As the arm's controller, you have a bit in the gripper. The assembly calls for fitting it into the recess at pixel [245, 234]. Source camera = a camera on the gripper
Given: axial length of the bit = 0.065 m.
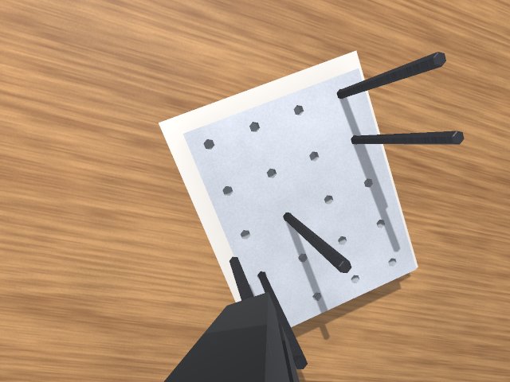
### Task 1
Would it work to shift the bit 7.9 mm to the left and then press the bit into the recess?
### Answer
Not yet. That move goes the wrong way. Swing the bit's tail end 2° further from the camera, pivoting on its tip. Move the bit 7.9 mm to the right. Then push it straight in.

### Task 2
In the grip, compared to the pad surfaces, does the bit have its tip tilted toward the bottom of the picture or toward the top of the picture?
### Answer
Down

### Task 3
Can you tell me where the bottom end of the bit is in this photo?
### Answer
(234, 261)

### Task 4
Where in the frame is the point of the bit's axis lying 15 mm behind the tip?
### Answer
(239, 275)

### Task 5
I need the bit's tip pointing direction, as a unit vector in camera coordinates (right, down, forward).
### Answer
[-0.19, -0.10, 0.98]

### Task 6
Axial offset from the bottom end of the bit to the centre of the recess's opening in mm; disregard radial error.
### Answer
25.4 mm

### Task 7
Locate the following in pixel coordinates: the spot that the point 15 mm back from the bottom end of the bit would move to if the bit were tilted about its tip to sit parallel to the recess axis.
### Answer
(238, 278)

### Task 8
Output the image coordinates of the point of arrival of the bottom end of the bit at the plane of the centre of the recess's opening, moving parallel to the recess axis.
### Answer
(228, 240)
